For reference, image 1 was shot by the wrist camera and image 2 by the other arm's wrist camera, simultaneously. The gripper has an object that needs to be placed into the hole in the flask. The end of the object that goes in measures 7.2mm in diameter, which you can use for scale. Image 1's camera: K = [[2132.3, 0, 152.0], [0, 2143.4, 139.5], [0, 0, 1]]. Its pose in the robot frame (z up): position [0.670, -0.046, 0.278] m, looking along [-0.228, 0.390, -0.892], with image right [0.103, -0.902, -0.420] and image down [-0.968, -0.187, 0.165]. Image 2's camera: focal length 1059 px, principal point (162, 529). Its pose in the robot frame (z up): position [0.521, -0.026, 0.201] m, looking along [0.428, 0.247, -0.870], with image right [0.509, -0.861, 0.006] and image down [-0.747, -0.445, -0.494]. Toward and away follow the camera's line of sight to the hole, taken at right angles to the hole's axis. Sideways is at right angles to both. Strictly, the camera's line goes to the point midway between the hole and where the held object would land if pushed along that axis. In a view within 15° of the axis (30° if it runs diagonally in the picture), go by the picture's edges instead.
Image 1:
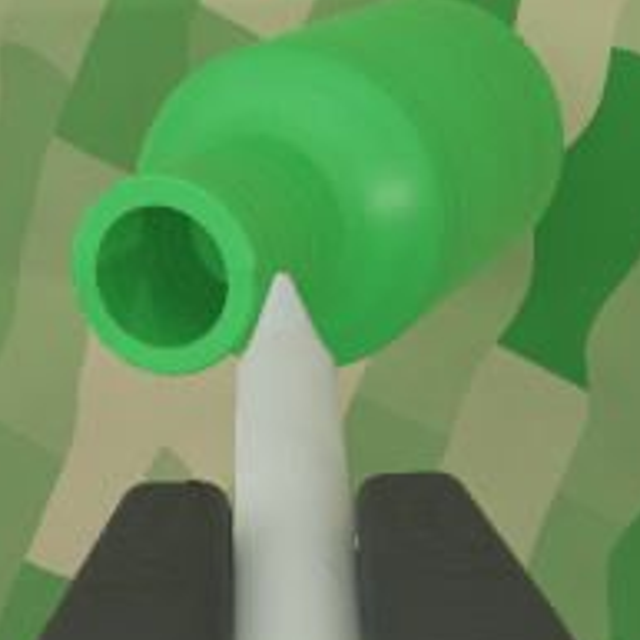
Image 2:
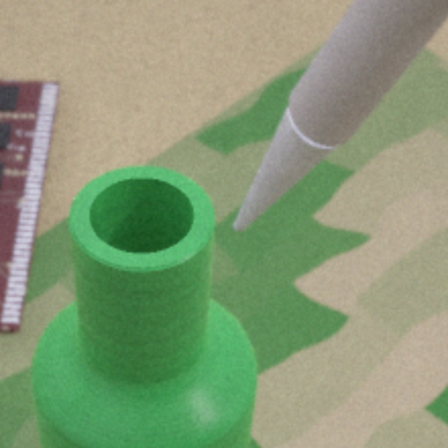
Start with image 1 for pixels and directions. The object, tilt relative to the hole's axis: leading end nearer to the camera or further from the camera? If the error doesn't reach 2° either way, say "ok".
further
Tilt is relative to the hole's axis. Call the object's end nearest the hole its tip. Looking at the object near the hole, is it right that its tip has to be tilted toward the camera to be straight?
Yes
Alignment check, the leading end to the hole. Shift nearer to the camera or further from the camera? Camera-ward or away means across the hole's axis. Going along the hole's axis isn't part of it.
further
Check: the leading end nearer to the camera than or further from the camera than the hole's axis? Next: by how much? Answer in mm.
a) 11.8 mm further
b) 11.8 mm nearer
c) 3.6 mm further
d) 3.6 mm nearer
b
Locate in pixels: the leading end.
(282, 280)
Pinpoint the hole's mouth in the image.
(160, 277)
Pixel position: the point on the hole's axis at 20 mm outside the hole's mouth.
(64, 328)
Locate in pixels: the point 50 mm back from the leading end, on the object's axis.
(293, 518)
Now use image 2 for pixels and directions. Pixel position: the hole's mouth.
(141, 214)
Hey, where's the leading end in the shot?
(238, 226)
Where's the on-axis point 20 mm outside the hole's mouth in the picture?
(139, 85)
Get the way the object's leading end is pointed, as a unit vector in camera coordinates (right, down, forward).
[-0.32, 0.25, 0.91]
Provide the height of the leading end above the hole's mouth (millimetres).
1.8 mm
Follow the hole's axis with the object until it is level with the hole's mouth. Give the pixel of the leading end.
(237, 237)
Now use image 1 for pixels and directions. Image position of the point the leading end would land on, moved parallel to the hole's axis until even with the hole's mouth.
(289, 275)
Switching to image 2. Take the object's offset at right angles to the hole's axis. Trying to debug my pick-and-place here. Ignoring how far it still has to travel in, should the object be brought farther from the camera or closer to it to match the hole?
Farther
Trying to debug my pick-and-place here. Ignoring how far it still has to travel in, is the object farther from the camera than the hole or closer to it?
Closer
